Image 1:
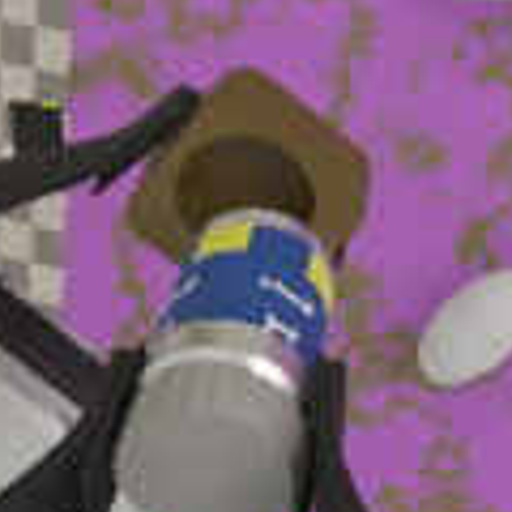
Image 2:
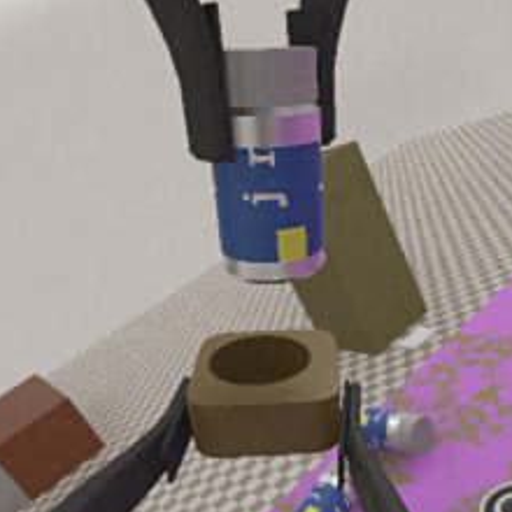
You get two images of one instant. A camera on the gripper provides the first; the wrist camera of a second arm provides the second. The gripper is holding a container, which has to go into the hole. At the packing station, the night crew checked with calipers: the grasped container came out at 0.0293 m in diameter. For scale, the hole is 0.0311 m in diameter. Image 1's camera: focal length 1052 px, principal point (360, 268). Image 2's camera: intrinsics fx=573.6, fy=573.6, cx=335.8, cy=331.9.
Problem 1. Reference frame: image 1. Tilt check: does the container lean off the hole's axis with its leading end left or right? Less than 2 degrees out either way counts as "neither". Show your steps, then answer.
Leading end at (262, 267)
50 mm back along its center line: (212, 445)
If it were straight, that would be at (215, 442)
The difference has a component of 1.5 px left
At about 6.36 px/mm, that's 1.5 / 6.36 = 0.2 mm
Its rear end leans asin(0.2 / 50) = 0° that way
Answer: neither
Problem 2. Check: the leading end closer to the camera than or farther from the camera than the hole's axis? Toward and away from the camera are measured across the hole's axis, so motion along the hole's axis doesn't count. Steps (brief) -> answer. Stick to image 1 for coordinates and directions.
Image 1: leading end at (262, 267), hole at (244, 199)
Image 2: leading end at (274, 267), hole at (260, 358)
Let g be the gap along the axis, d the offset away from image 1's camera, and s the offset to the right in image 1
s ≈ 7.5 mm
In image 1 it looks 11.8 mm out along the axis: 0.52 g + 0.85 d - 0.03 s = 11.8
In image 2 it looks 26.0 mm out along the axis: 0.88 g - 0.46 d + 0.15 s = 26.0
Solving: g = 27.0 mm, d = -2.4 mm
Answer: Closer
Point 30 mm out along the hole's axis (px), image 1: (220, 275)
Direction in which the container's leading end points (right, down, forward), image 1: [0.08, -0.56, 0.82]
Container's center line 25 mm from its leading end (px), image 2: (268, 181)
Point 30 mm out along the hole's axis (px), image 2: (251, 265)
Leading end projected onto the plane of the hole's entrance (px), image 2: (279, 349)
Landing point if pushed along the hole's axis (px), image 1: (280, 199)
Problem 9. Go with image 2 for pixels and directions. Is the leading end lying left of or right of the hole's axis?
Right
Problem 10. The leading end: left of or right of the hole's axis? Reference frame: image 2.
Right
